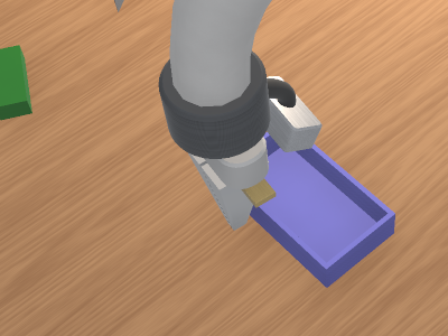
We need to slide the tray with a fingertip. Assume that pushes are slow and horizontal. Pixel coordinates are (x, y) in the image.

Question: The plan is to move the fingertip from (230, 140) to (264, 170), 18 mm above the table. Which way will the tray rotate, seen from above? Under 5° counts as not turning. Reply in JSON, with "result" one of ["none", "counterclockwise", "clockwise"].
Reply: {"result": "none"}
